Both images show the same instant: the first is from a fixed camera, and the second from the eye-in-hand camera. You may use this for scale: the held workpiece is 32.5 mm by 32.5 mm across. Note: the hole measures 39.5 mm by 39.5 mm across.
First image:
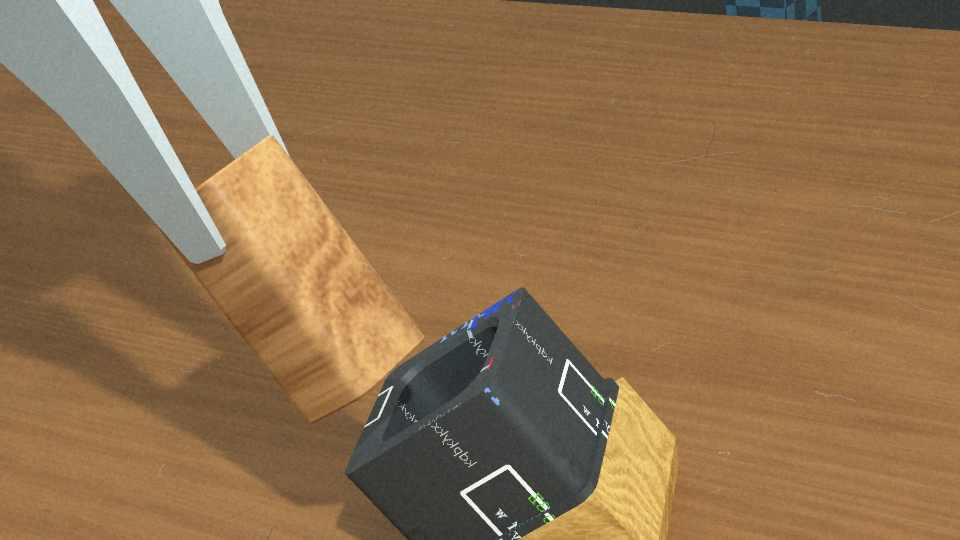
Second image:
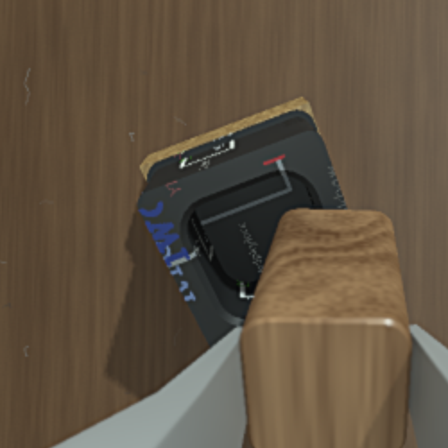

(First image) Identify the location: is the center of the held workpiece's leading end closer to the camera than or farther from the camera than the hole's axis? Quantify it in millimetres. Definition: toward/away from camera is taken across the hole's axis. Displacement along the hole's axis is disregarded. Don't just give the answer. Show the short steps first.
The first image: tip at [367, 381], hole at [436, 378]
The second image: tip at [336, 264], hole at [264, 252]
Let g be the gap along the axis, d the offset away from the first image's camera, and s the offset to the right in the first image
s ≈ -15.1 mm
In the first image it looks 12.4 mm out along the axis: 0.96 g + 0.29 d = 12.4
In the second image it looks 20.0 mm across the axis (right is positive): -0.68 d - 0.74 s = 20.0
Solving: g = 16.8 mm, d = -13.0 mm
Final answer: Closer, 13.0 mm
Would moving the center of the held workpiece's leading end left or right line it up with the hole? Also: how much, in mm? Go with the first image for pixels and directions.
Right, 15.1 mm
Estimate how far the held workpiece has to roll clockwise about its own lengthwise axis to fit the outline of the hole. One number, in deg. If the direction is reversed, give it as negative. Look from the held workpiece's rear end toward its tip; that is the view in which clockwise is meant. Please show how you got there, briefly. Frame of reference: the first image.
Across its tip, its midline runs from [335, 411] to [398, 352]
Matched to the hole, that would run from [348, 404] to [386, 360]
So it's rolled about 20° clockwise
Final answer: -20
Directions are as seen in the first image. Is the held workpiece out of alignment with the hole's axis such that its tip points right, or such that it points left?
Left
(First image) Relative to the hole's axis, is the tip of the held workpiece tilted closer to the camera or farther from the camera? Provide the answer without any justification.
Closer
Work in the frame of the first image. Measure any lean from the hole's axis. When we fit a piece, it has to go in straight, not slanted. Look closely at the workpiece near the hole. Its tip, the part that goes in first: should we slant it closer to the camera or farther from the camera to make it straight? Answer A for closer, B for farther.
B
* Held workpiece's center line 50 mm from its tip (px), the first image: [260, 240]
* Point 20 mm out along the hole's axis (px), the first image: [392, 330]
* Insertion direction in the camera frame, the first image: [0.64, 0.72, 0.27]
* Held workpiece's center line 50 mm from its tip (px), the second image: [330, 343]
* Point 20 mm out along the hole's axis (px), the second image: [267, 272]
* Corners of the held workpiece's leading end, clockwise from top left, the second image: [280, 210], [391, 212], [387, 313], [285, 312]
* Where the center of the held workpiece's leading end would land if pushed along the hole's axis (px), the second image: [329, 248]
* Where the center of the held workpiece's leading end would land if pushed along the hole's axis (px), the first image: [406, 424]
